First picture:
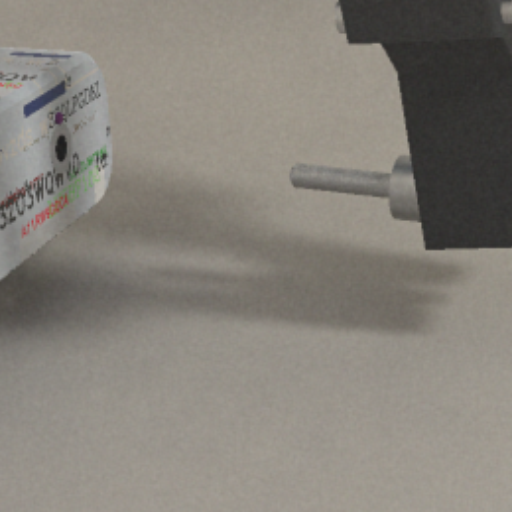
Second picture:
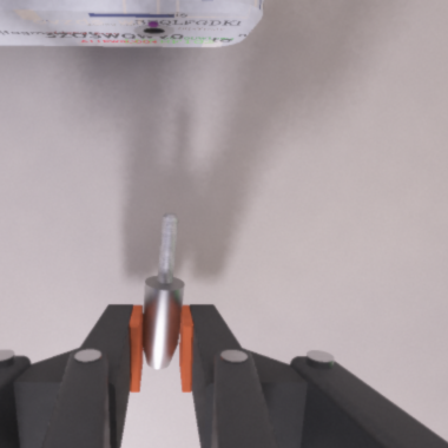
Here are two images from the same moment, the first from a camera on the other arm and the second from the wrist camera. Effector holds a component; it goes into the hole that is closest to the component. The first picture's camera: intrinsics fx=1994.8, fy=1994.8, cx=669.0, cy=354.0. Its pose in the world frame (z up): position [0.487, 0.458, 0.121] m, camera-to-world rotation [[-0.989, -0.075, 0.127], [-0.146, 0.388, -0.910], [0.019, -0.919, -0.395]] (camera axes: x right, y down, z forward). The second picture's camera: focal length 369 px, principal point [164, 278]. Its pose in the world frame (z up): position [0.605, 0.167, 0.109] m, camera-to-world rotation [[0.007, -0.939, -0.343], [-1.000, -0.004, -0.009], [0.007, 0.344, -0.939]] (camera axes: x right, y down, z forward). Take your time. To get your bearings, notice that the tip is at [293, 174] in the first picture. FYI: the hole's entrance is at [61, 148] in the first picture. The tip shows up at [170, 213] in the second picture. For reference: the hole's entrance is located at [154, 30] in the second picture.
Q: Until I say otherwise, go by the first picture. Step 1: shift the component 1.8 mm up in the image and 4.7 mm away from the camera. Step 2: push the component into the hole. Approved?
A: No. That move goes the wrong way. Swing the component's tail end 3 degrees up in the image and 3 degrees away from the camera, pivoting on its tip. Shift the component 1.8 mm up in the image and 4.7 mm towards the camera. Then push it straight in.
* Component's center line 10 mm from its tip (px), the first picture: [352, 181]
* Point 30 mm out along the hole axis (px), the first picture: [241, 160]
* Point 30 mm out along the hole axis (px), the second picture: [154, 185]
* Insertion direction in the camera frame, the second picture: [0.01, -0.94, -0.34]
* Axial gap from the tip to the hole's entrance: 37.0 mm
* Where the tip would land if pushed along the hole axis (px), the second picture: [173, 35]
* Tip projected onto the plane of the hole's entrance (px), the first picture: [73, 160]
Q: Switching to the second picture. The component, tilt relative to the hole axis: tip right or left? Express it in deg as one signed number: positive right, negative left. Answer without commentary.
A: 4
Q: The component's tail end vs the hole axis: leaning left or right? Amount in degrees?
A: 4 degrees left
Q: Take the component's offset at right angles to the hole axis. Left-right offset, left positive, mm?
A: -3.9 mm
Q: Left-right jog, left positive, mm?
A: 3.9 mm
